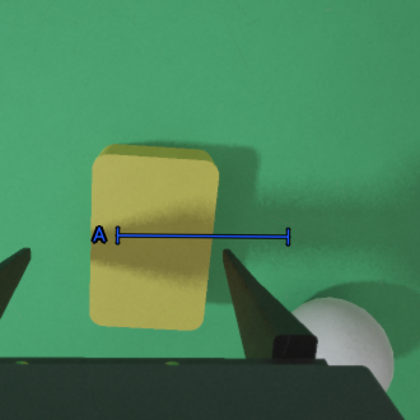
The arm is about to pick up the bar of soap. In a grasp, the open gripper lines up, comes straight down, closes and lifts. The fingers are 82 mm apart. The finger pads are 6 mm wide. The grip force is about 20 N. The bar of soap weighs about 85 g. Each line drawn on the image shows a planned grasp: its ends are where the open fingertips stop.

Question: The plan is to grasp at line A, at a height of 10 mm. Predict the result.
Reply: A finger hits the bar of soap on the way in.
